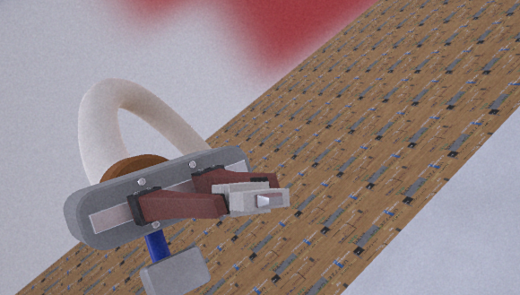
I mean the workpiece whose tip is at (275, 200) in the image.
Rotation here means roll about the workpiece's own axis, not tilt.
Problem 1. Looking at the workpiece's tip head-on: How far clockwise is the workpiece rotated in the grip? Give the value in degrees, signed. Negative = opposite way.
15
